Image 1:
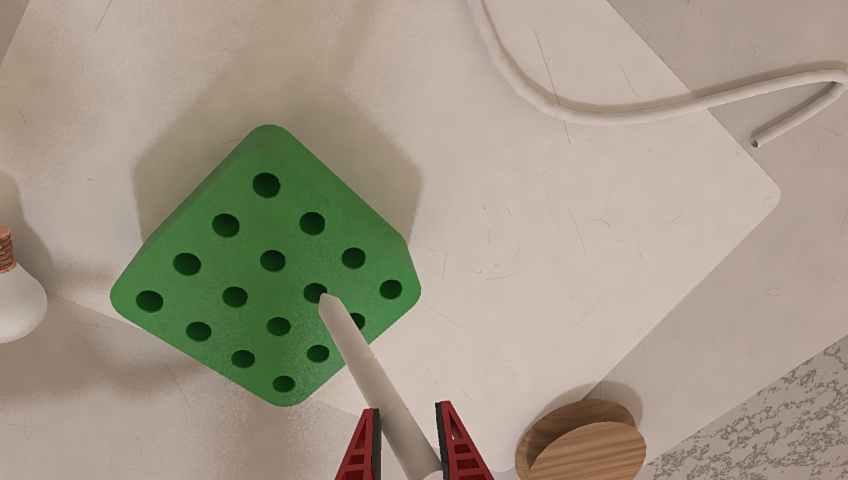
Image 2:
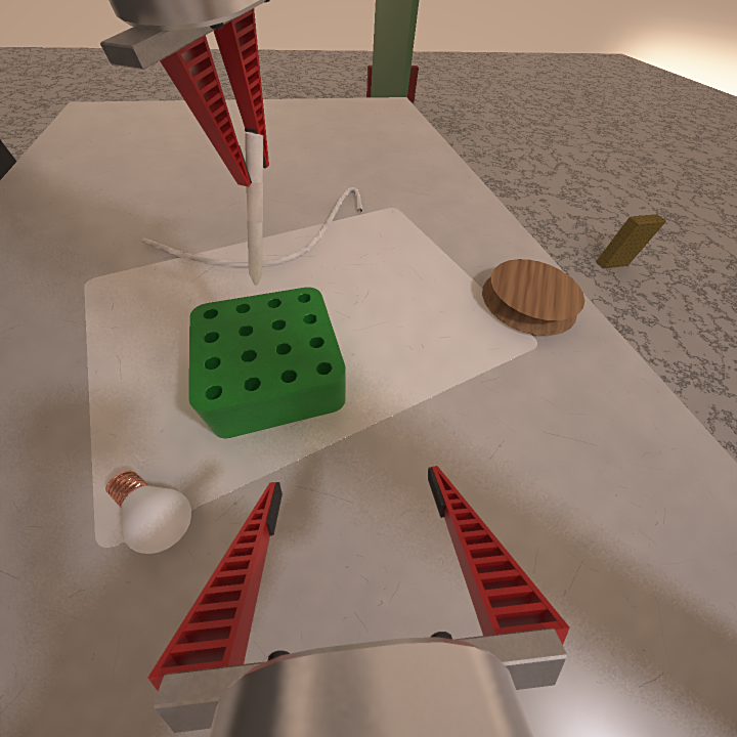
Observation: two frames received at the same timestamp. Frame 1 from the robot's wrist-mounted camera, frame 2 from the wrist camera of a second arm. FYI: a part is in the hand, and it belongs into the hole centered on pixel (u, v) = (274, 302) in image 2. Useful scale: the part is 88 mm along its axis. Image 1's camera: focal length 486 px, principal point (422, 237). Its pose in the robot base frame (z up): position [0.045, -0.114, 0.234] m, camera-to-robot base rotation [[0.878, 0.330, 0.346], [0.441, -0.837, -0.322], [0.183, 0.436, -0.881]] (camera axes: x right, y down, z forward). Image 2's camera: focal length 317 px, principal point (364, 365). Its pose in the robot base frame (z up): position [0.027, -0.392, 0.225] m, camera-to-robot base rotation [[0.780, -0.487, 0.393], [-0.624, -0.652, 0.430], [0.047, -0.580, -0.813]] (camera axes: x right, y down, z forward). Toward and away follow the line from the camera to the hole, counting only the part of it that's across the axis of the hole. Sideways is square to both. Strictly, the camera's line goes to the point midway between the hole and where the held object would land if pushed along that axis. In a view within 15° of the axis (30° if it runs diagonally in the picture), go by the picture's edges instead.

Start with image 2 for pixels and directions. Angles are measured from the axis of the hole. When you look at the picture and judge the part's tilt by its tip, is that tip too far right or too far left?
The tip is too far left.
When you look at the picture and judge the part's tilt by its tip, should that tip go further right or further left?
The tip should go further right.
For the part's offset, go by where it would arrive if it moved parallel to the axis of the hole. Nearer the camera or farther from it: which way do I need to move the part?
Farther from it.
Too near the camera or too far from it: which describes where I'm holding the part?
Too near the camera.
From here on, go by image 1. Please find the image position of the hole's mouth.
(353, 258)
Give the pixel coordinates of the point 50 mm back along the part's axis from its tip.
(372, 381)
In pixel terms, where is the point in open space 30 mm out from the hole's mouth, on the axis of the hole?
(358, 295)
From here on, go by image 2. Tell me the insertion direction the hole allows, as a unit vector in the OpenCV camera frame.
[-0.05, 0.58, 0.81]
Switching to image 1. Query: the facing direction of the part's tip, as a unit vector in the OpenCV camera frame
[-0.46, -0.43, 0.78]
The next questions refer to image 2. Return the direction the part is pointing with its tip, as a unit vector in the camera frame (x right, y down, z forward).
[-0.21, 0.75, 0.63]
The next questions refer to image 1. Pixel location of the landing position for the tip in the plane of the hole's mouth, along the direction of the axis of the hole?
(323, 260)
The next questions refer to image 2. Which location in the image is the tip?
(255, 284)
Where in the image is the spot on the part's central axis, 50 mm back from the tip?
(254, 210)
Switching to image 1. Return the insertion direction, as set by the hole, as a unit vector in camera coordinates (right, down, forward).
[-0.18, -0.44, 0.88]
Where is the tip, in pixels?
(323, 295)
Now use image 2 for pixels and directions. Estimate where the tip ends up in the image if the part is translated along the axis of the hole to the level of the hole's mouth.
(264, 313)
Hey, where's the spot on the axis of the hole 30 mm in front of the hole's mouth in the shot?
(266, 272)
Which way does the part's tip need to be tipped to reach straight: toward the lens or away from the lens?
Away from the lens, by 10°.
